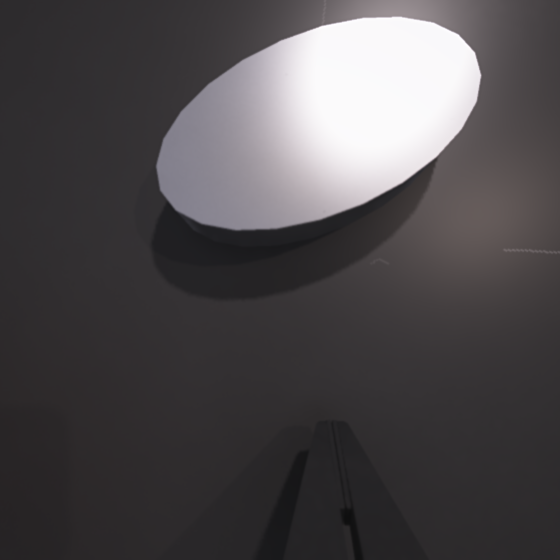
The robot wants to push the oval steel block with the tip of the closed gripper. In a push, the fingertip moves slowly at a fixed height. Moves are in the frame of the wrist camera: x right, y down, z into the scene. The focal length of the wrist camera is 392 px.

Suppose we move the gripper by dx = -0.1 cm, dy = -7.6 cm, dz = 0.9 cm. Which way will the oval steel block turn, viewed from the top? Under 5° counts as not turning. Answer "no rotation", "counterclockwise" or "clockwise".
no rotation

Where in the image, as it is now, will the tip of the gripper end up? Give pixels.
[322, 155]

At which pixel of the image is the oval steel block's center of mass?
[317, 138]
